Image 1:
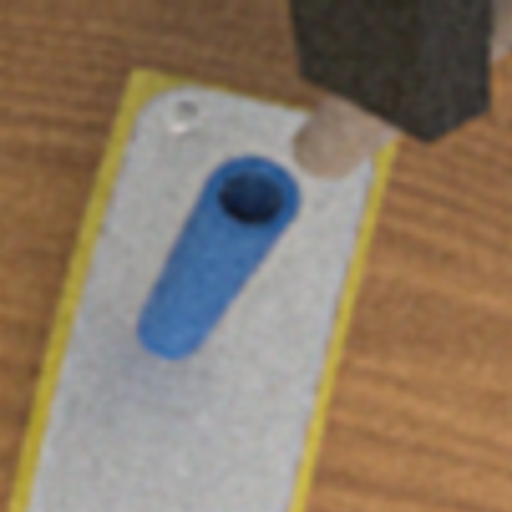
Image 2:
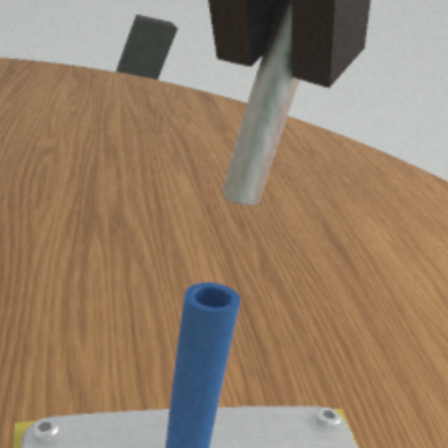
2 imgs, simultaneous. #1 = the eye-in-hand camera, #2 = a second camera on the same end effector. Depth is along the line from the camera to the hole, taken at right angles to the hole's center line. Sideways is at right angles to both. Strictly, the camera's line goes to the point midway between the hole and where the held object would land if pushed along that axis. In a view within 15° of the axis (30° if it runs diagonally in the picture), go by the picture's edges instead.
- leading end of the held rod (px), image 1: (325, 150)
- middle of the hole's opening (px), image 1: (252, 196)
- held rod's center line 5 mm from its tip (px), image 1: (347, 130)
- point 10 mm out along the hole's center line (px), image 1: (280, 153)
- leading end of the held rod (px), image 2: (240, 199)
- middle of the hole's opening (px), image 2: (212, 296)
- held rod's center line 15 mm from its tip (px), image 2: (268, 104)
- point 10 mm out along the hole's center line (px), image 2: (223, 241)
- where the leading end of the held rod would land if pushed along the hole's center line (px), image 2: (221, 288)
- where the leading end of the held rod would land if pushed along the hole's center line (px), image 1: (274, 219)

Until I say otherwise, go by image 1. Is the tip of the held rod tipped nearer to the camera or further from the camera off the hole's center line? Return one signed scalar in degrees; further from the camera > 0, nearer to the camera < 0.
3

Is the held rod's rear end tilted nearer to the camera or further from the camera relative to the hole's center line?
nearer

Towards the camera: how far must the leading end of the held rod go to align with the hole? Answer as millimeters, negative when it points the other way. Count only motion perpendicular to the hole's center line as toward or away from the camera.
-1
